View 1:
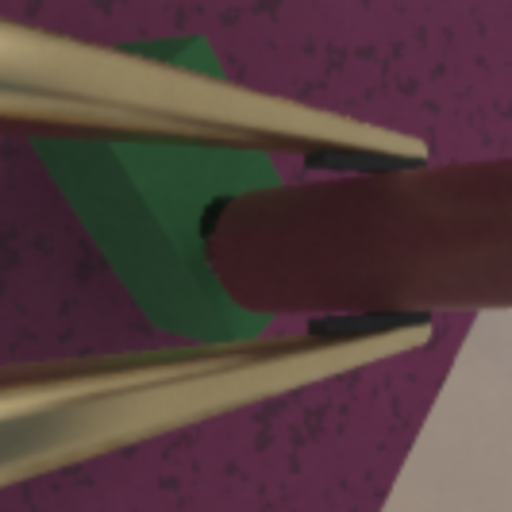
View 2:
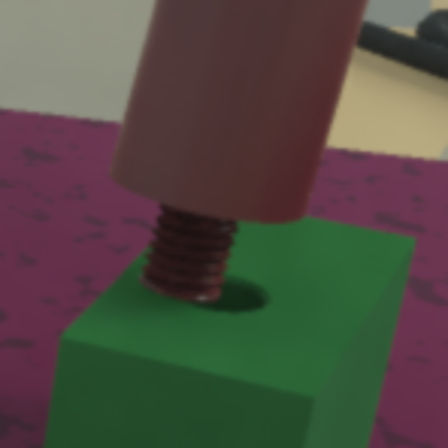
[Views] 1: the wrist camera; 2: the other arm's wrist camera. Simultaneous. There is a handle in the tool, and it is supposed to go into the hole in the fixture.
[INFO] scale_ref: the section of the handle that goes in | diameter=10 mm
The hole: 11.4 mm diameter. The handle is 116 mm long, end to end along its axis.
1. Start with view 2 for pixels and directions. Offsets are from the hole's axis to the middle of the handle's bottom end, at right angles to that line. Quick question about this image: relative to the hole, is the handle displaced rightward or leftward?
It's displaced leftward.
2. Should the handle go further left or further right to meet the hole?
right
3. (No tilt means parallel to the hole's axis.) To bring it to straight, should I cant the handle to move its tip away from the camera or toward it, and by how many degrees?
Tip away from the camera, 6°
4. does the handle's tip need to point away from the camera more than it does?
yes
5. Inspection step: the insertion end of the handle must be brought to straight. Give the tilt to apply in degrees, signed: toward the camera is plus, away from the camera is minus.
-6°
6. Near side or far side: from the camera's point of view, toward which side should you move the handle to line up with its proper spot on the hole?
Far side
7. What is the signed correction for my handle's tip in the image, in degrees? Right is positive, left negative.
5°
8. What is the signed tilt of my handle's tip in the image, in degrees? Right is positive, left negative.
-5°
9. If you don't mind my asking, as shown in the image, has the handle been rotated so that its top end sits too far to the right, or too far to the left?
Its top end sits 5° too far to the right.
